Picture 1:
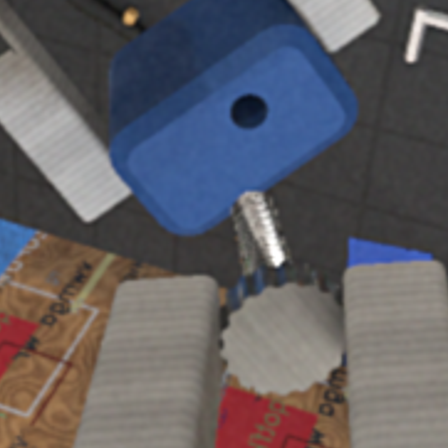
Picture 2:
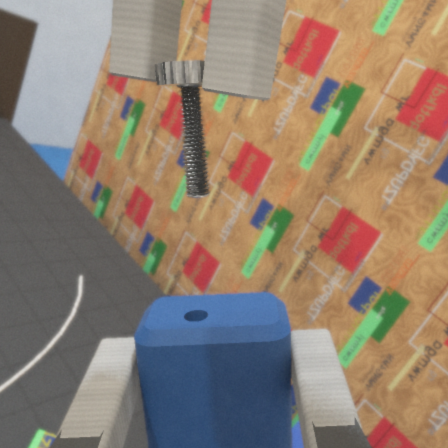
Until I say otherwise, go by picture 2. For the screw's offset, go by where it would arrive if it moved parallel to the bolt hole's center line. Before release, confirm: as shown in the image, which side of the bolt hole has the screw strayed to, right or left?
Right
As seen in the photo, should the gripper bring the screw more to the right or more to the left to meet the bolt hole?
It should bring it more to the left.
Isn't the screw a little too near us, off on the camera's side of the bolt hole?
Yes
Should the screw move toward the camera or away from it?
away
